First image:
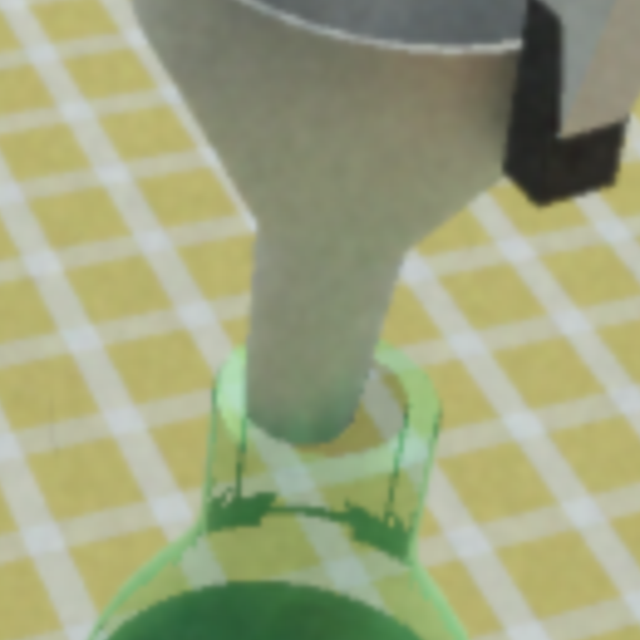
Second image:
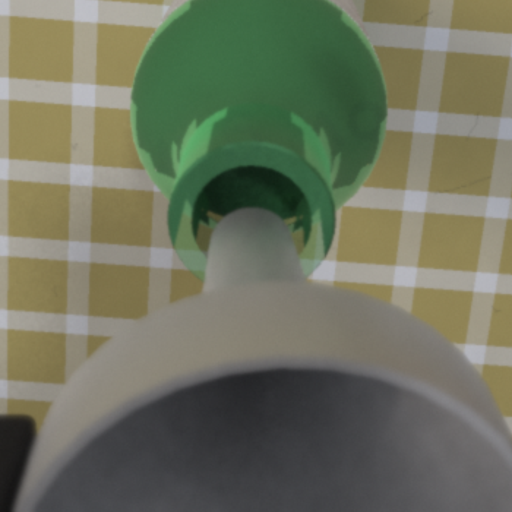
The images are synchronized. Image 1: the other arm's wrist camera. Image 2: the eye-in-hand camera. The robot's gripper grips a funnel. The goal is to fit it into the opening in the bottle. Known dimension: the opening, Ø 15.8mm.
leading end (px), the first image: [299, 402]
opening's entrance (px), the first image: [328, 398]
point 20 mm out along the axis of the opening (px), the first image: [352, 234]
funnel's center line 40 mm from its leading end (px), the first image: [363, 66]
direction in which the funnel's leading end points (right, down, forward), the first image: [-0.08, 0.65, 0.75]
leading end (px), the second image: [251, 245]
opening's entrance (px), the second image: [251, 222]
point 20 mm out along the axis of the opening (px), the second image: [246, 299]
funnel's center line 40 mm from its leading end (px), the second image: [269, 448]
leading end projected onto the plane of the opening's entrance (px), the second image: [251, 244]
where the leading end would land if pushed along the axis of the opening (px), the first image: [299, 406]
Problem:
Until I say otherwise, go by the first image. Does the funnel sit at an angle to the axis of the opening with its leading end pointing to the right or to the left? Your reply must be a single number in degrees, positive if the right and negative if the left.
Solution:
-2.2
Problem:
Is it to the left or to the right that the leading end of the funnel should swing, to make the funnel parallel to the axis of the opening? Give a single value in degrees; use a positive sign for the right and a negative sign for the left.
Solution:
2.2
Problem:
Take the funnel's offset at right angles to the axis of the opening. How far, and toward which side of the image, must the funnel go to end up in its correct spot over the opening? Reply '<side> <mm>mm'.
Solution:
right 3mm
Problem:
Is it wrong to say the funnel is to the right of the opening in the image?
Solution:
Yes
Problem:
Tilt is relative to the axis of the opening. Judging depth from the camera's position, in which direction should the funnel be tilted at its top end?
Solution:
Away from the camera's position
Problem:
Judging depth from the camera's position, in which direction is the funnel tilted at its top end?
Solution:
Toward the camera's position
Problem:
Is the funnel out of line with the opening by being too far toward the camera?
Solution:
Yes
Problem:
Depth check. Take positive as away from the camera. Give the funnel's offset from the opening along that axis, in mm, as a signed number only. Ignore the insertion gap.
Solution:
-2
